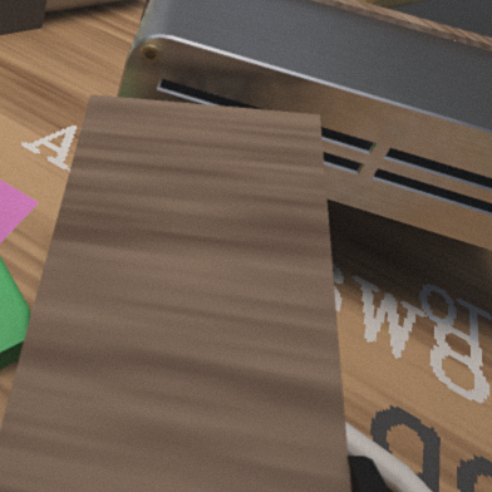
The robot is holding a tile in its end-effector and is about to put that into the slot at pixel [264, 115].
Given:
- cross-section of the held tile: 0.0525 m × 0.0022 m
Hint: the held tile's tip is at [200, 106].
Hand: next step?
Tilt the tile's rear end 17° nearer to the camera, pivoting on its tip. Twist it 13° clockwise, as seen from its rear end. Move the tile 14.9 mm to the right and 6.9 mm further from the camera. Then slide it straight in.
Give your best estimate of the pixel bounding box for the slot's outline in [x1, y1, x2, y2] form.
[159, 80, 373, 152]
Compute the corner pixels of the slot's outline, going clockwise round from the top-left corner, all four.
[161, 80], [373, 144], [369, 152], [159, 88]
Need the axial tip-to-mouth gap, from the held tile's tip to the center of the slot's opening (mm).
8.6 mm
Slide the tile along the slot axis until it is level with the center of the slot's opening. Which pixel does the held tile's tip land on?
[204, 86]
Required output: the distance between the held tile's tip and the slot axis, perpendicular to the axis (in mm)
16.4 mm
